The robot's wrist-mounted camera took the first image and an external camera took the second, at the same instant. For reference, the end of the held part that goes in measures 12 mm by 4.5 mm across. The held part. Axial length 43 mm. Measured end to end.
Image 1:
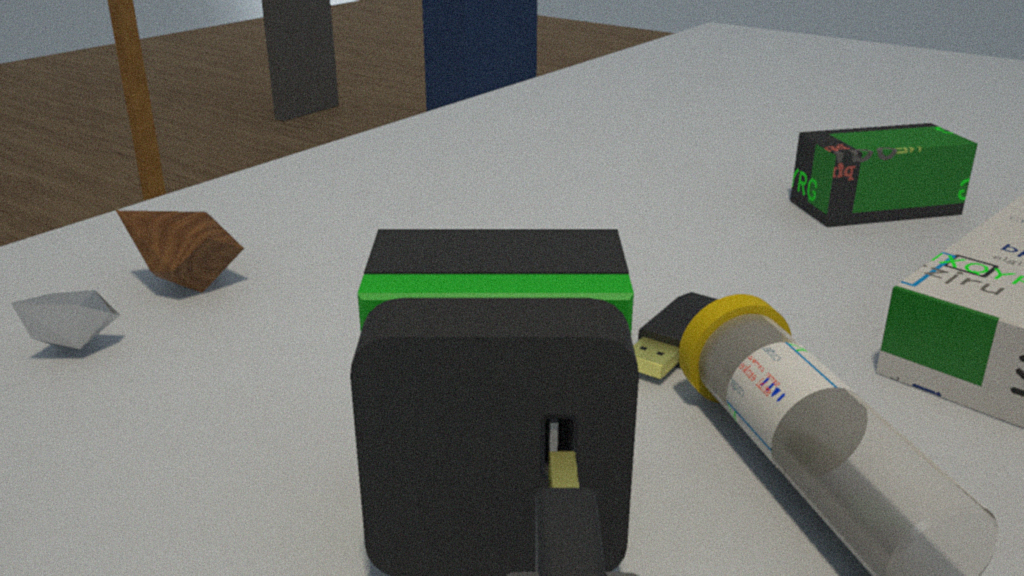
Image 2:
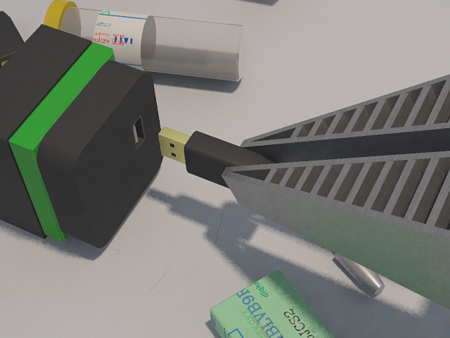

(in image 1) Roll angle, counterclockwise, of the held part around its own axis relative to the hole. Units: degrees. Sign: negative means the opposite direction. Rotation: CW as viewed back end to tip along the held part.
0
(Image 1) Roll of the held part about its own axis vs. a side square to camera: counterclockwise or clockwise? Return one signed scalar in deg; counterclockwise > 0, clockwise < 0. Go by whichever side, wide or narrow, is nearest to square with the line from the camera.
-5
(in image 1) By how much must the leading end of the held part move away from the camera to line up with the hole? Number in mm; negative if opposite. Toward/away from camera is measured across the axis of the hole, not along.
0.7
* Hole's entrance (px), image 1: (558, 447)
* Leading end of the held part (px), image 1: (561, 478)
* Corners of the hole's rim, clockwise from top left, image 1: (545, 418), (573, 418), (571, 475), (544, 475)
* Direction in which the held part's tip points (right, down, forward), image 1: [0.00, -0.44, 0.90]
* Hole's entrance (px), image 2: (138, 132)
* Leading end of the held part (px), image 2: (162, 140)
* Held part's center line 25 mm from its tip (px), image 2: (222, 163)
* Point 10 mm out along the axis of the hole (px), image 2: (161, 141)
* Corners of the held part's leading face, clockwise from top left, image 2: (163, 125), (167, 146), (161, 155), (157, 134)
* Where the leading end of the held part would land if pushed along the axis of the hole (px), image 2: (138, 131)
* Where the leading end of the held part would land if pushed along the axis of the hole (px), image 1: (558, 443)
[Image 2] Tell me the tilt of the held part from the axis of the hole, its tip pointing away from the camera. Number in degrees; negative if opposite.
0
